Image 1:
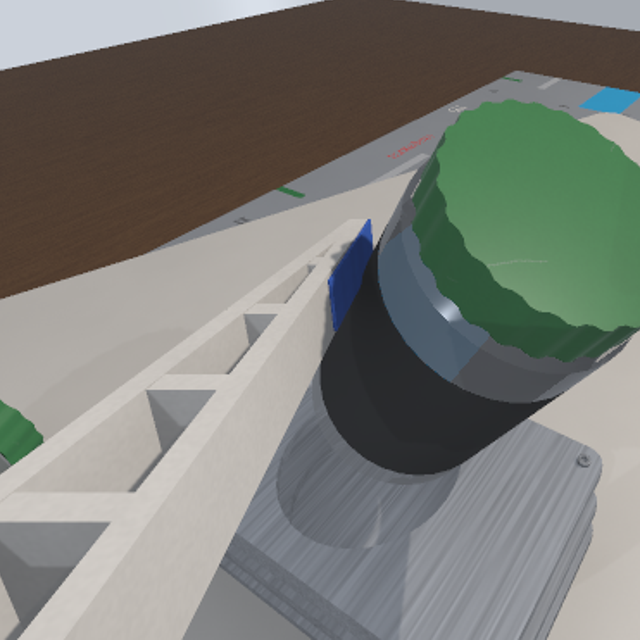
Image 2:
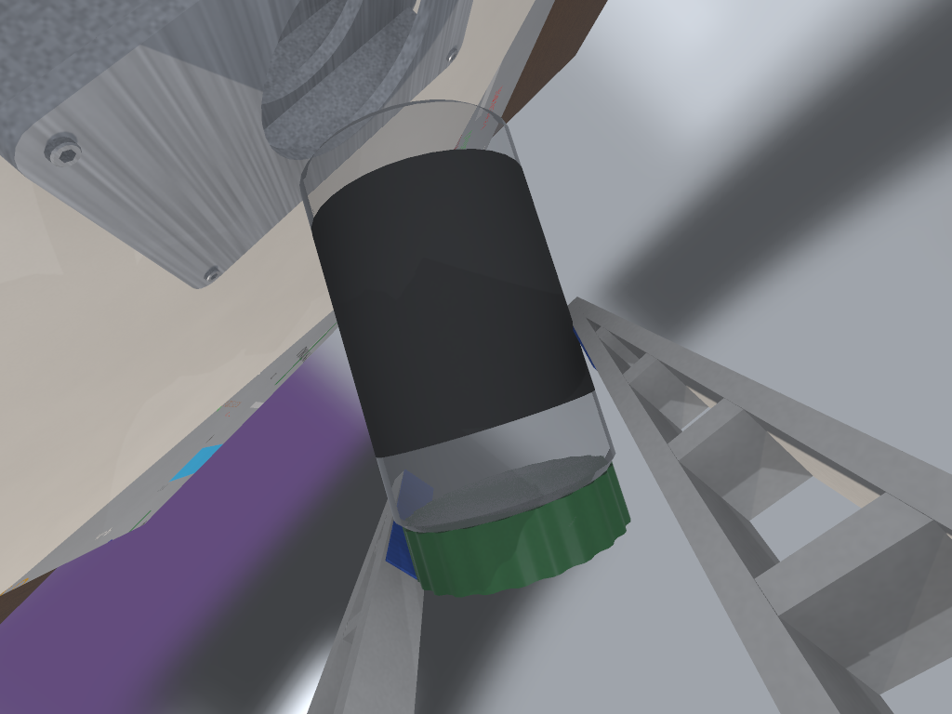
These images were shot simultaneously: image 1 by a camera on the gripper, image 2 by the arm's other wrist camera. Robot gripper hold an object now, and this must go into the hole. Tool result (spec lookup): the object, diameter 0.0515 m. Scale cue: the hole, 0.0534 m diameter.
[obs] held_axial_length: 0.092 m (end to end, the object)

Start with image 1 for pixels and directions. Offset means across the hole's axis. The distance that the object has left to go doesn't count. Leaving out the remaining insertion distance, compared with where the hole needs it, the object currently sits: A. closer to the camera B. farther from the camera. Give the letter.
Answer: B
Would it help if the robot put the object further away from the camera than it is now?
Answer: No
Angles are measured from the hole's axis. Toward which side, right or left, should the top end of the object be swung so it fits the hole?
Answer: left
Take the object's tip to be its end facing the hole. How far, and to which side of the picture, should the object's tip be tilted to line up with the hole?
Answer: 19° to the right
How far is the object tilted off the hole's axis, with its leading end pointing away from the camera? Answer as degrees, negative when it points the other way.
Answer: 26
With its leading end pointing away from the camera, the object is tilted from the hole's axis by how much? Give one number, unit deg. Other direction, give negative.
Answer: 26
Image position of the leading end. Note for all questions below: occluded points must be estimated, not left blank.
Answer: (403, 390)
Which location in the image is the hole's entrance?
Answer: (371, 458)
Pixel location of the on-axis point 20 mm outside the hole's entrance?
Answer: (363, 412)
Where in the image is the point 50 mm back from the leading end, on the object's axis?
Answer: (472, 311)
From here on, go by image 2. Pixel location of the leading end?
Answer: (407, 166)
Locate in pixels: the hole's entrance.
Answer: (356, 59)
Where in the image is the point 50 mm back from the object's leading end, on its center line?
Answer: (467, 363)
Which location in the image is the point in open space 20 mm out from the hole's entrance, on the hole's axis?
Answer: (425, 125)
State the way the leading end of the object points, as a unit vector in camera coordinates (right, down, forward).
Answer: [-0.29, -0.95, 0.08]
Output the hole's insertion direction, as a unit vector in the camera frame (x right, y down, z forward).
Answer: [-0.74, -0.67, -0.09]
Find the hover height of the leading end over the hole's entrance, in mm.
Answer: 20 mm
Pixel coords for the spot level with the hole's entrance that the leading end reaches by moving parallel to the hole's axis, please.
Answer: (343, 106)
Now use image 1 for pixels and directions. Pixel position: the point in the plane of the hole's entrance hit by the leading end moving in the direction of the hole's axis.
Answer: (409, 437)
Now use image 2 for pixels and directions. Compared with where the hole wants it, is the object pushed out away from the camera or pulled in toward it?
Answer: Pushed out
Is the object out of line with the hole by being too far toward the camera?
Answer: No
